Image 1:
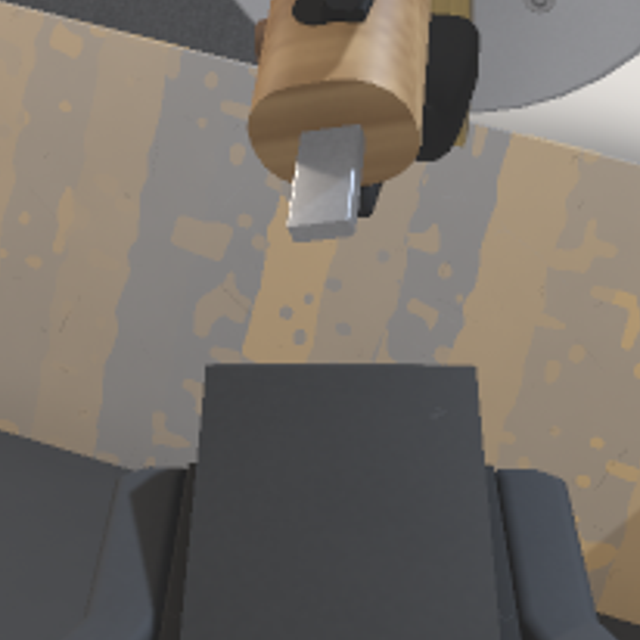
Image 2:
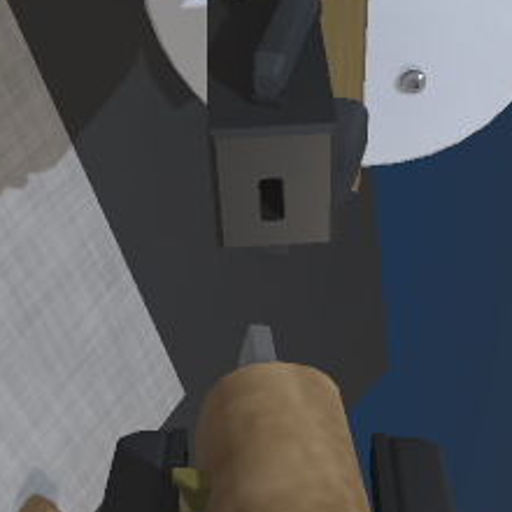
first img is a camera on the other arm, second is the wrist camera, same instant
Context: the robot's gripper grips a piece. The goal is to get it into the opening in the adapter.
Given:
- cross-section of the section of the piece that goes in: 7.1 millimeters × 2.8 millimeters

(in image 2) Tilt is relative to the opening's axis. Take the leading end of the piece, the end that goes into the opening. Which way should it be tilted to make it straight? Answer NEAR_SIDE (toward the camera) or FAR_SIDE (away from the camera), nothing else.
NEAR_SIDE
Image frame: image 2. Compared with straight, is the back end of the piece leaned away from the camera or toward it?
Toward the camera
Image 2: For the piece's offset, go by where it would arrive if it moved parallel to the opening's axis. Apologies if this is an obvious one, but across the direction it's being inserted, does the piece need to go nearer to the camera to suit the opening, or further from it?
nearer
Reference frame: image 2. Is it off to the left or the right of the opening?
left
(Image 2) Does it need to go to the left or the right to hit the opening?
right
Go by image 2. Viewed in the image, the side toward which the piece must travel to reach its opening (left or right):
Right
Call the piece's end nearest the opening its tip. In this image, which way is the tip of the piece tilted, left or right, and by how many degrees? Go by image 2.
Left, 5.0 degrees
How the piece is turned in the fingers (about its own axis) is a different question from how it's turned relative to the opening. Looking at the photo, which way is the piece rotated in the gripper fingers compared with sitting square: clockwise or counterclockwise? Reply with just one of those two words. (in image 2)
clockwise
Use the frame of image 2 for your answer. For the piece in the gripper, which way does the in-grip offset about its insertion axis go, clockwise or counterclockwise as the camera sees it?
clockwise
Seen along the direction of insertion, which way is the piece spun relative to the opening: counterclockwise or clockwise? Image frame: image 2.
It's spun clockwise.
